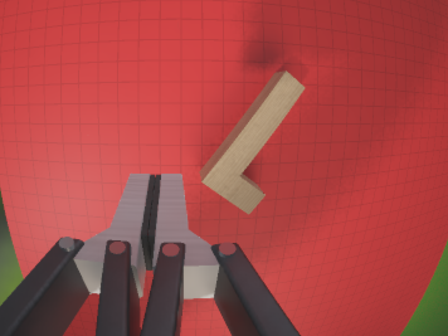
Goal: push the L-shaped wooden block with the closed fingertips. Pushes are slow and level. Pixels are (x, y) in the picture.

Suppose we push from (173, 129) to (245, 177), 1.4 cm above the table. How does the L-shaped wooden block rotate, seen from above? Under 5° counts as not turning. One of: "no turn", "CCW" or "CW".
CCW
